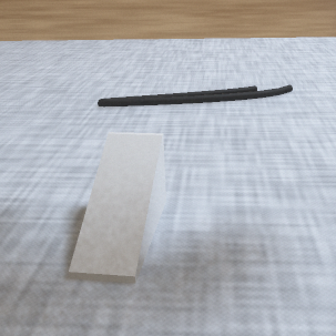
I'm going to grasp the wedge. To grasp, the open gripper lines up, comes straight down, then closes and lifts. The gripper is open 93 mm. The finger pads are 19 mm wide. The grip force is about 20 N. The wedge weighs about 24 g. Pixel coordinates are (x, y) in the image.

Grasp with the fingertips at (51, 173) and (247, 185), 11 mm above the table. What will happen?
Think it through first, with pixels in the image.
Way in: clear.
The fingers overlap it by 22 mm from their tips.
Width at the pads: 23 mm
Once gripped, the pads press on it head-on.
Weight: about 24 g
Center of mass: (127, 200), 19 mm horizontally from the middle of where it's gripped
The pads can hold that.
Answer: It's held firmly, and lifts cleanly.
